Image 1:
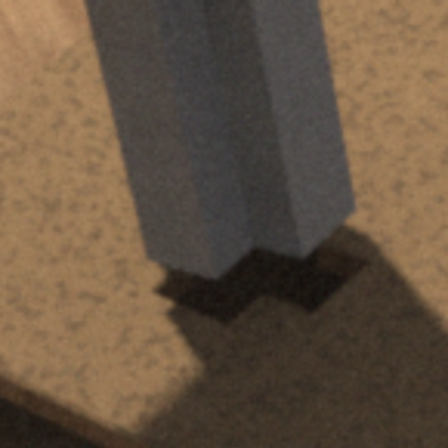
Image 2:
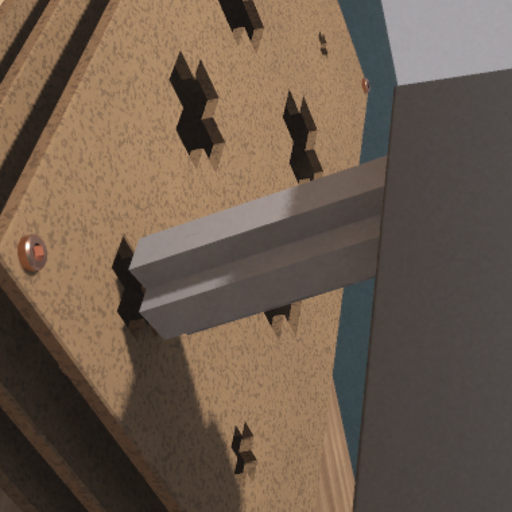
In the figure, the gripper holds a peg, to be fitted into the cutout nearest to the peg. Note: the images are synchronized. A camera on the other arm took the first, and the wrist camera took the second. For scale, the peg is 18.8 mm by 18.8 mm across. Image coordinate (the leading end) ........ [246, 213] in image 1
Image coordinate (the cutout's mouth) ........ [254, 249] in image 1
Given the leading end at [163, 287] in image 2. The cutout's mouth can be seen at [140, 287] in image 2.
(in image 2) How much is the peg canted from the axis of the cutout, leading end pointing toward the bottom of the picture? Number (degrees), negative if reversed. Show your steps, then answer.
Leading end at [163, 287]
30 mm back along its center line: [308, 241]
If it were straight, that would be at [320, 261]
The difference has a component of 22.2 px toward the top of the picture
At about 5.62 px/mm, that's 22.2 / 5.62 = 4.0 mm
Its back end leans asin(4.0 / 30) = 8° that way, so its leading end points toward the bottom of the picture
Answer: 8

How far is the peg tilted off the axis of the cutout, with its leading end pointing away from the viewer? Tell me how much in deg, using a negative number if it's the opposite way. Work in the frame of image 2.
7

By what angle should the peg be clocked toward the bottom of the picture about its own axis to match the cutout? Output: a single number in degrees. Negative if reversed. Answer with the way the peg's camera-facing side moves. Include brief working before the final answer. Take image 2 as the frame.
Across its leading end, its midline runs from [134, 253] to [191, 319]
Matched to the cutout, that would run from [134, 253] to [191, 319]
So it's rolled about 0°
Answer: 0
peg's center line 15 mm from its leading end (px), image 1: [214, 60]
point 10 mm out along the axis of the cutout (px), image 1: [249, 157]
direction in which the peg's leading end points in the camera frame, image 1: [0.21, 0.69, 0.69]
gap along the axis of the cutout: 4.7 mm
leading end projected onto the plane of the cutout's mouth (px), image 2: [139, 291]
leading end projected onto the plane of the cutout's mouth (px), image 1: [249, 255]
